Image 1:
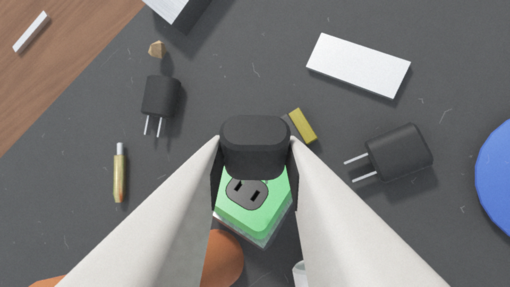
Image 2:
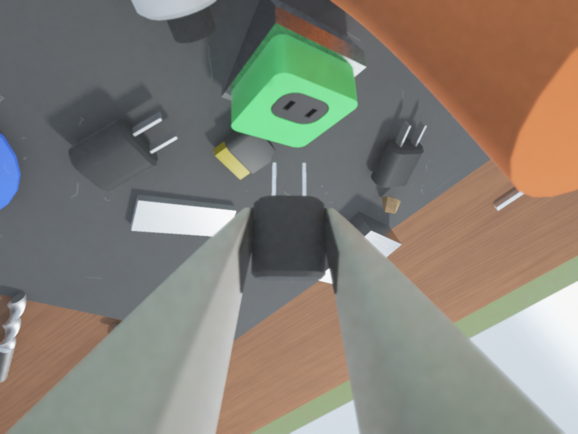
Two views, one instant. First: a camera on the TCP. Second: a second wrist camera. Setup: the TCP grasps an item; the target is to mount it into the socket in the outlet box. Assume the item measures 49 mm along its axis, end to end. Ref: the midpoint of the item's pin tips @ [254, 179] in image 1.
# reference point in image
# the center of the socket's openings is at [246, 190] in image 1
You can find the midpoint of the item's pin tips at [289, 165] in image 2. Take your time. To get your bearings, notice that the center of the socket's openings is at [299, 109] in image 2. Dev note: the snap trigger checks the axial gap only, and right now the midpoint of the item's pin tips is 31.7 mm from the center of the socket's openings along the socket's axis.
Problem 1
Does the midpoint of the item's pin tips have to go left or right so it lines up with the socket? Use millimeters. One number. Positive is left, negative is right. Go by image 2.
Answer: -6
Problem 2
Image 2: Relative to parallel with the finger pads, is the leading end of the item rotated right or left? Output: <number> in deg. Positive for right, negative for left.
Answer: 0
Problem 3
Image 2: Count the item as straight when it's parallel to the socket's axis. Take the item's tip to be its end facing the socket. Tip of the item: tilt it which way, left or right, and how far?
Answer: 3° to the left
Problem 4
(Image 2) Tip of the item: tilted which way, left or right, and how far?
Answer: 3° to the right
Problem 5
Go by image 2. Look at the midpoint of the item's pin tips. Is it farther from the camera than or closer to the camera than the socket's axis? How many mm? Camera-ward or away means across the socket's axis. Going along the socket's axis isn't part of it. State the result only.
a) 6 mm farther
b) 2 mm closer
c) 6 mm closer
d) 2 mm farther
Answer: c
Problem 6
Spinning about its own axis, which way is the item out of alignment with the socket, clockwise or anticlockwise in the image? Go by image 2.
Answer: It's out anticlockwise.
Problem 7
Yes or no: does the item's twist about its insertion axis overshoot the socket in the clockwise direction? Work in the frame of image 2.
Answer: No
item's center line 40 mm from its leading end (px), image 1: [254, 141]
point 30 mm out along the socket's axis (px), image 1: [243, 170]
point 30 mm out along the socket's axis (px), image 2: [303, 167]
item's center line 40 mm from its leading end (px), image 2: [288, 256]
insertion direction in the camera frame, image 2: [-0.04, -0.95, 0.29]
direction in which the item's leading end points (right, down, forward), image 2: [0.01, -0.96, 0.29]
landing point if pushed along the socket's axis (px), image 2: [286, 102]
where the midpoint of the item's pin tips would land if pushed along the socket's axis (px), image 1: [257, 199]
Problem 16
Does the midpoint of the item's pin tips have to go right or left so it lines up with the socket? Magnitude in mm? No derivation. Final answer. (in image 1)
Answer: left, 6 mm
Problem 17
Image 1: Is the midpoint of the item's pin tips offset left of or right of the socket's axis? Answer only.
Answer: right
